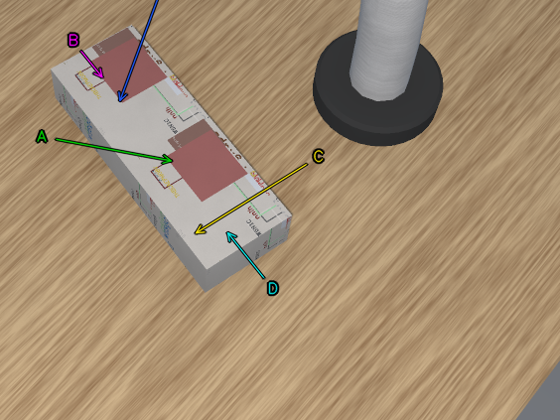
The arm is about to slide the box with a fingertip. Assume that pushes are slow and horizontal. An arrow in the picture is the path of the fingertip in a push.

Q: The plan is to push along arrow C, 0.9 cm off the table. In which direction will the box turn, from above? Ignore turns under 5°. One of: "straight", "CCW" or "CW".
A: CW
